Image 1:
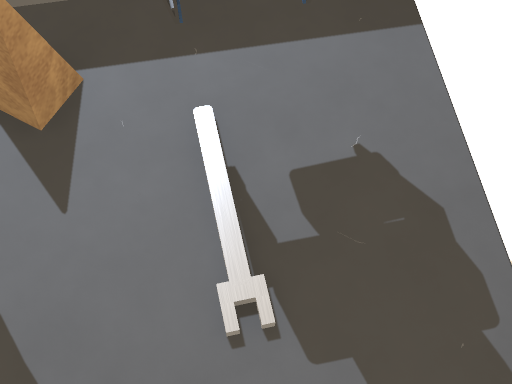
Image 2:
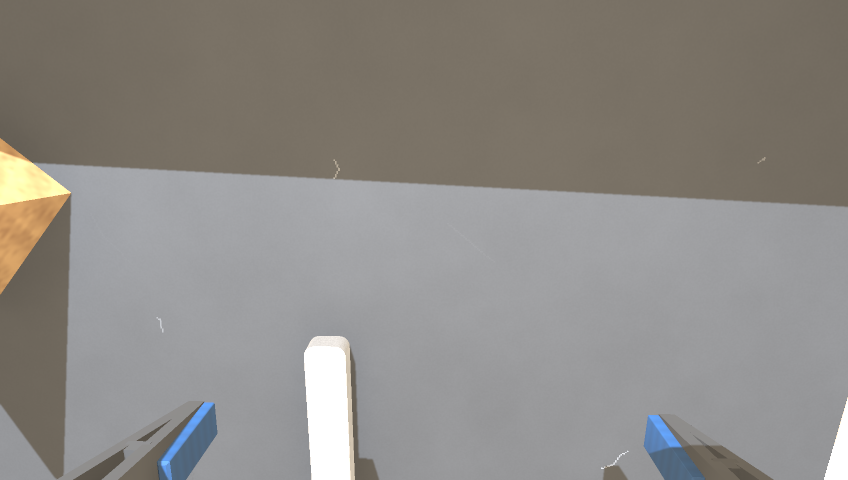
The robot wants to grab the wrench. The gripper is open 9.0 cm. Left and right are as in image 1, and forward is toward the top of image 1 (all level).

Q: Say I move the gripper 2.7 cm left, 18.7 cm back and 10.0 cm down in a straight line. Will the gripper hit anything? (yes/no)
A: yes
